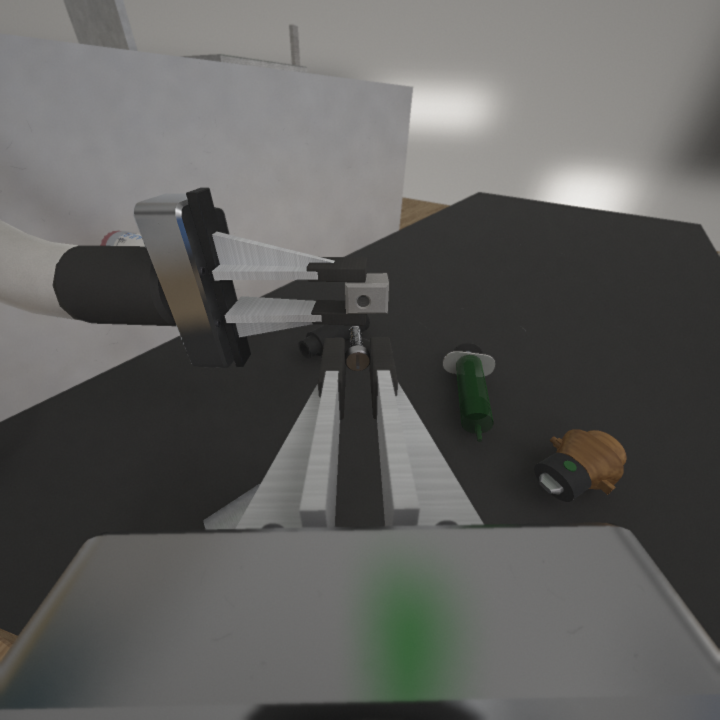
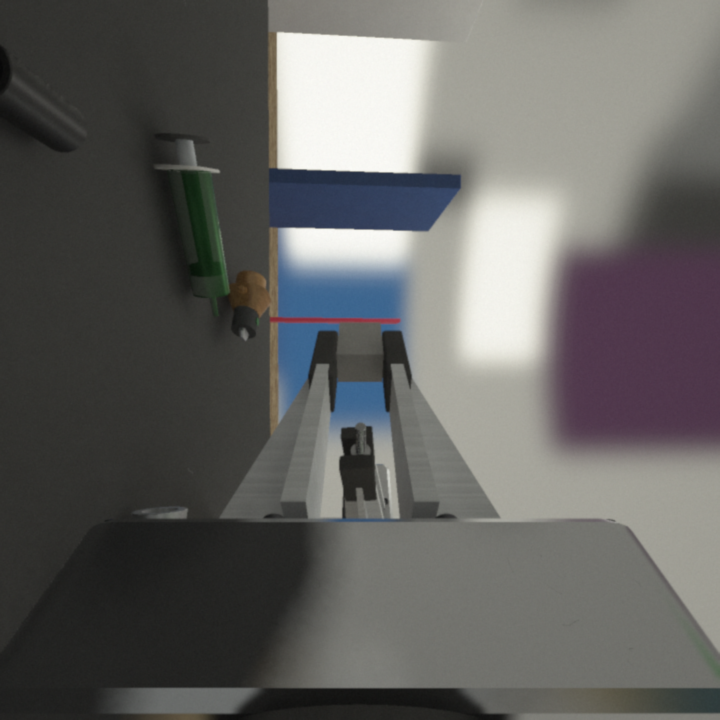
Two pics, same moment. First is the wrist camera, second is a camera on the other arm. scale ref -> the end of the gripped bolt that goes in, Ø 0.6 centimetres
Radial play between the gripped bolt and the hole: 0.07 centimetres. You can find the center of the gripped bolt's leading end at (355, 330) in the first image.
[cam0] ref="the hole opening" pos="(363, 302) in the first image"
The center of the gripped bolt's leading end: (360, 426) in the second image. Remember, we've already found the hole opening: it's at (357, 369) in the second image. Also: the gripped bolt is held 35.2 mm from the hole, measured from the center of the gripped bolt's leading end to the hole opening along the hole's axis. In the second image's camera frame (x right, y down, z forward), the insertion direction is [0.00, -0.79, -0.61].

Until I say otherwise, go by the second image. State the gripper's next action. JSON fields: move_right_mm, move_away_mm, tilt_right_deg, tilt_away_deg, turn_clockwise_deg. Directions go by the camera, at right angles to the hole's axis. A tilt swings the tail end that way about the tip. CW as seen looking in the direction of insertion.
{"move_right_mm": -1.5, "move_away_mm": 4.9, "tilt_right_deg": 0, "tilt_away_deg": -3, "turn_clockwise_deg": 0}
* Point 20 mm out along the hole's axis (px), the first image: (364, 318)
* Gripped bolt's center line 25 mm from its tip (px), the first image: (357, 359)
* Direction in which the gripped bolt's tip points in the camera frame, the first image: [-0.06, -0.59, 0.81]
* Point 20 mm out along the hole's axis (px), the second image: (357, 399)
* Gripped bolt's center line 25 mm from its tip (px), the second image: (360, 453)
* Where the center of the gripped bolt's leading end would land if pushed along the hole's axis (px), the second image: (360, 376)
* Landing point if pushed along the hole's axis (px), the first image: (355, 299)
